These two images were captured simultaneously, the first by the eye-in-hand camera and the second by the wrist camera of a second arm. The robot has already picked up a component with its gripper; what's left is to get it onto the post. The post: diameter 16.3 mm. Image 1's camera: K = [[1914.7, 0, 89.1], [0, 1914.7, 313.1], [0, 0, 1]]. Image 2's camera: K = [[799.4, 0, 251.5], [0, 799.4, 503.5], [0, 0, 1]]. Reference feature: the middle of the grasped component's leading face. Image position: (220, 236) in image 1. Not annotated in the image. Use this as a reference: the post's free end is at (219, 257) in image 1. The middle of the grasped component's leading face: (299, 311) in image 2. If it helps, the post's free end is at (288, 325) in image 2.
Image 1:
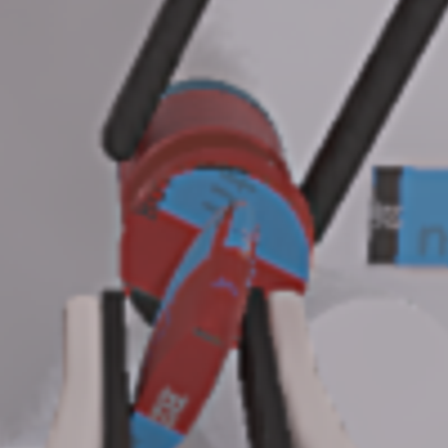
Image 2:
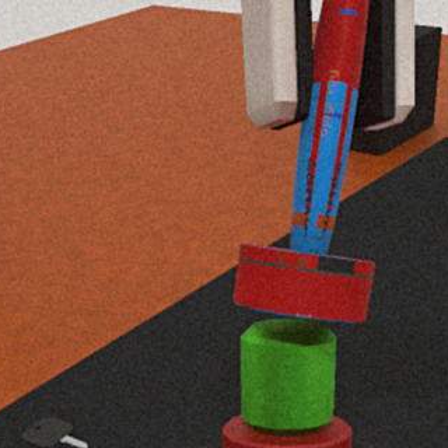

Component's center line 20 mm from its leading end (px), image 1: (203, 294)
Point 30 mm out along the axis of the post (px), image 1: (237, 348)
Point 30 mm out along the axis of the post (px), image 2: (291, 130)
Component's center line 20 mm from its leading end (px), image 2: (318, 182)
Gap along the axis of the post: 2.8 mm
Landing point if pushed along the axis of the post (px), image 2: (298, 328)
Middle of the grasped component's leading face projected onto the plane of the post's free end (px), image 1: (218, 229)
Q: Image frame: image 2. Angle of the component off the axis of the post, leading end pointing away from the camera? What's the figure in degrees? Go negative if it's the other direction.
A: -5
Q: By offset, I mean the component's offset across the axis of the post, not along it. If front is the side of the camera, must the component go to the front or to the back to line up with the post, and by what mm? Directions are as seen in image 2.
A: To the back, 3.1 mm.
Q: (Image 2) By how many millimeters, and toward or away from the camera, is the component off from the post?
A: 3.1 mm toward the camera.
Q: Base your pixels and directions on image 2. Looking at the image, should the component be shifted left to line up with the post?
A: Yes
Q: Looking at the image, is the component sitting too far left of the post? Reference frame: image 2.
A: No
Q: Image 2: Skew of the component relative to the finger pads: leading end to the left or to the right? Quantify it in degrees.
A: 9° left
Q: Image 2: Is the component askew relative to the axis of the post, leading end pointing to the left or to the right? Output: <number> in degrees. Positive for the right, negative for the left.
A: -8
